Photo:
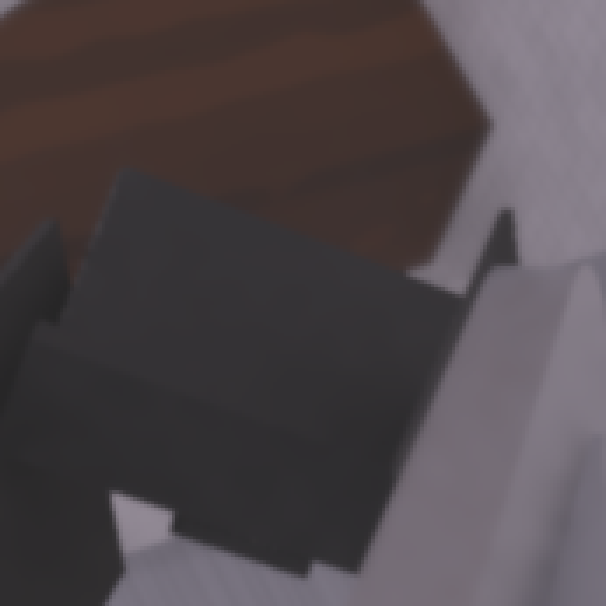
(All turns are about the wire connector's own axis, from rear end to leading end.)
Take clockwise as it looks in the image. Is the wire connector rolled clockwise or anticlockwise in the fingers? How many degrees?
clockwise, 28°
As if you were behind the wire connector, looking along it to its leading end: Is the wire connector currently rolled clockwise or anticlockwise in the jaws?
clockwise
